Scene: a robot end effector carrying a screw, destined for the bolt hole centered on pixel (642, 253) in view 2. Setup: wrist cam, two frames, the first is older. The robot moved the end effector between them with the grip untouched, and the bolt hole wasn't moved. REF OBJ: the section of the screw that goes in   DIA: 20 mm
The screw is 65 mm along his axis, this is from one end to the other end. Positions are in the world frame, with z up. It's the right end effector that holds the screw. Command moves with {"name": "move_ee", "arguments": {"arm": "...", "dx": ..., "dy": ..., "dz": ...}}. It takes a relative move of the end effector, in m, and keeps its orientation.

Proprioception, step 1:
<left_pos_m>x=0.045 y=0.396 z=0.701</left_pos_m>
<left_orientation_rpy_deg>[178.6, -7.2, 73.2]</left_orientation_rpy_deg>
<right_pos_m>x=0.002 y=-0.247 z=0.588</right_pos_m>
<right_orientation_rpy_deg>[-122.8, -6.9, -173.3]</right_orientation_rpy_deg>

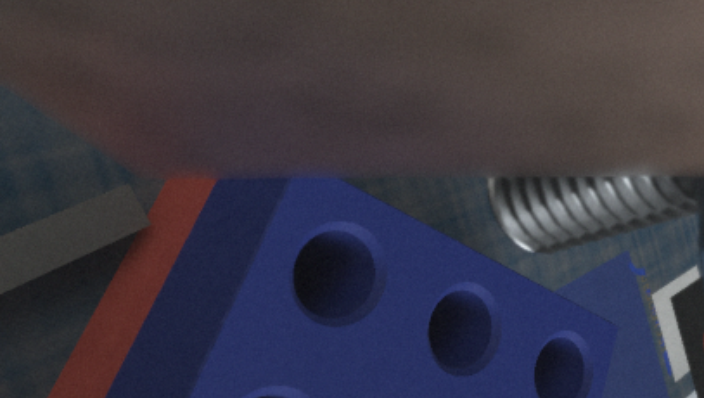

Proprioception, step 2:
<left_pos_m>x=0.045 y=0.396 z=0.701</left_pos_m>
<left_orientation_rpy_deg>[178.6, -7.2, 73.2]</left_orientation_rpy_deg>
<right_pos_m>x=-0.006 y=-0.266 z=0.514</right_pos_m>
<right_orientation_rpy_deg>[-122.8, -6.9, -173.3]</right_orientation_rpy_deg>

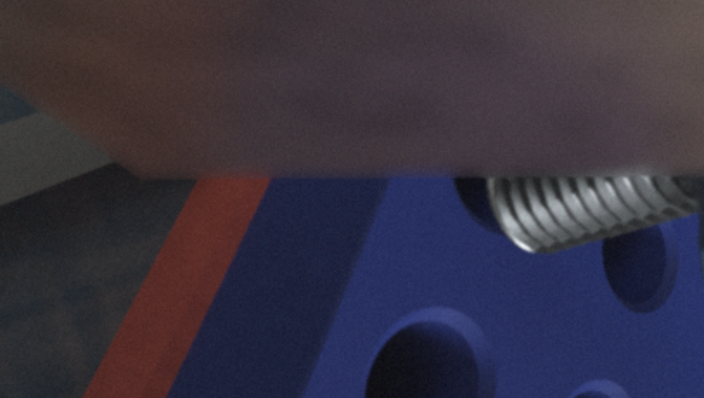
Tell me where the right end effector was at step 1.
x=0.002 y=-0.247 z=0.588
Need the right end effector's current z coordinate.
0.514 m
